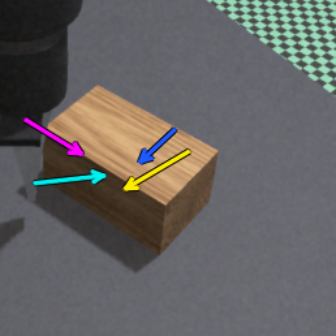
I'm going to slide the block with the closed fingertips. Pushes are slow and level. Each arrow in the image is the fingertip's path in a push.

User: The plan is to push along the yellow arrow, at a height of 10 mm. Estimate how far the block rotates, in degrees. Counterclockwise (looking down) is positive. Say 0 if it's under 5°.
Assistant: -18
